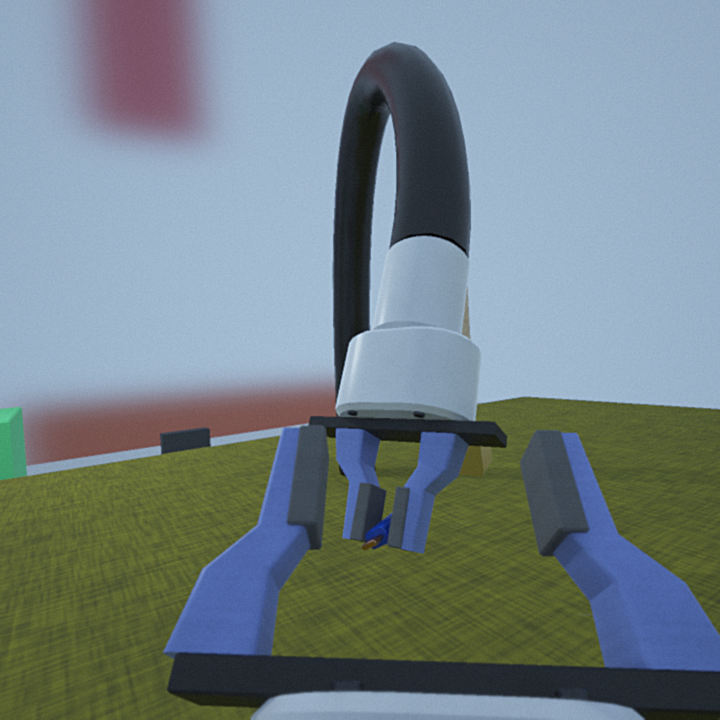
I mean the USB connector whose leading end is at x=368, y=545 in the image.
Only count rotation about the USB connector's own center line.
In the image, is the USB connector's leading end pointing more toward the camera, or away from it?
toward

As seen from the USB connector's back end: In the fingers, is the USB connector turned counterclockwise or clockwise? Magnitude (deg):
clockwise, 29.0°
